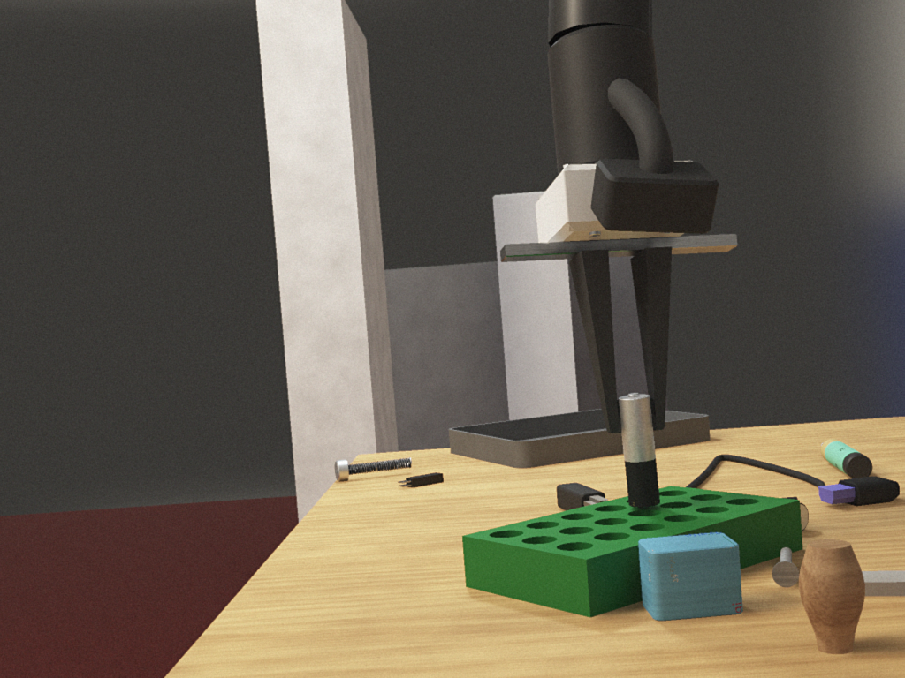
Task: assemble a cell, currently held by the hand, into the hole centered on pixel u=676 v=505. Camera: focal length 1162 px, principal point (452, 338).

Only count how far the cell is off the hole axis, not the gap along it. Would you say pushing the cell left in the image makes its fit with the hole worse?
Yes
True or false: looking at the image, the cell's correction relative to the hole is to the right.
True
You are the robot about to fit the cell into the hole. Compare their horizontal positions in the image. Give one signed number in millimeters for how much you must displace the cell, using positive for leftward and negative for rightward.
-14.2 mm
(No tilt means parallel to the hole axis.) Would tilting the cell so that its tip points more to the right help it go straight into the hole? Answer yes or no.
no
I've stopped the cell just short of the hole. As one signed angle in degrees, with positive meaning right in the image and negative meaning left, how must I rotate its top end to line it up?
1.6°
